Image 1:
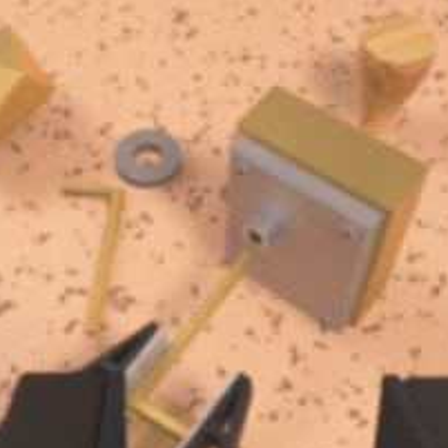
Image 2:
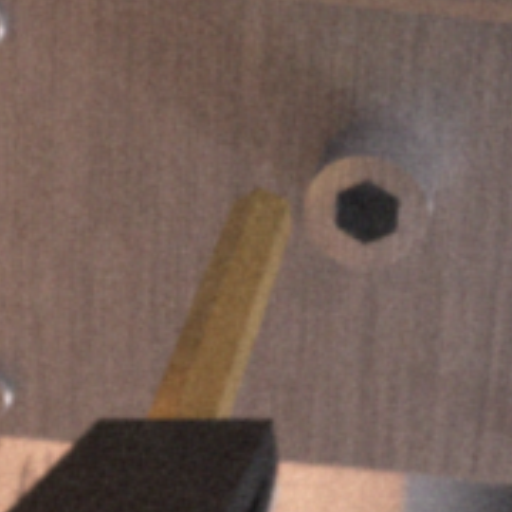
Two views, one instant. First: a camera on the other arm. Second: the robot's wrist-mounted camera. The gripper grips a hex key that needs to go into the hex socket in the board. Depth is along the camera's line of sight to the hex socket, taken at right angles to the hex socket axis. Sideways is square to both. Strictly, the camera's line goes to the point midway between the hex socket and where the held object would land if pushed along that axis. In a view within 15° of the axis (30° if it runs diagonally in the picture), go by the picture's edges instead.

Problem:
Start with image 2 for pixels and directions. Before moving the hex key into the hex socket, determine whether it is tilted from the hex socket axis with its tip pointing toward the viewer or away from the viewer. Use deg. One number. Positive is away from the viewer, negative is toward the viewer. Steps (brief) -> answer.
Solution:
If it were straight, the hex key would be seen about 29° from end-on
It's seen about 32° from end-on
Its back end leans 32 - 29 = 3° away from the viewer, so its tip points toward the viewer
Answer: -3
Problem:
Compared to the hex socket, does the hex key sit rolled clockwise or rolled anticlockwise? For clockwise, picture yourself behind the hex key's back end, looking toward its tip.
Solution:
Anticlockwise
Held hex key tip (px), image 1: (248, 256)
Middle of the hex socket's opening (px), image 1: (254, 237)
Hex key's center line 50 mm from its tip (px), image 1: (145, 387)
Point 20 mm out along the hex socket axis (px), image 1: (211, 285)
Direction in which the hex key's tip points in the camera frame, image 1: [0.58, -0.71, 0.40]
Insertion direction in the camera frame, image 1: [0.63, -0.68, 0.38]
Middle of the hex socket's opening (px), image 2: (366, 212)
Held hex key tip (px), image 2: (263, 212)
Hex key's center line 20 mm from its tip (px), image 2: (208, 363)
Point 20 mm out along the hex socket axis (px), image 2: (328, 346)
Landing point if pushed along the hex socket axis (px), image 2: (268, 201)
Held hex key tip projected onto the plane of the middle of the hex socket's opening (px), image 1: (253, 251)
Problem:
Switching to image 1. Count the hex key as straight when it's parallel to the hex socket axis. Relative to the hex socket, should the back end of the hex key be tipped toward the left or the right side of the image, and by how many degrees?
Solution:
Toward the left side, 3 degrees
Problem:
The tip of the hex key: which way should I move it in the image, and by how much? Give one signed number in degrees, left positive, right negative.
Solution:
-3°
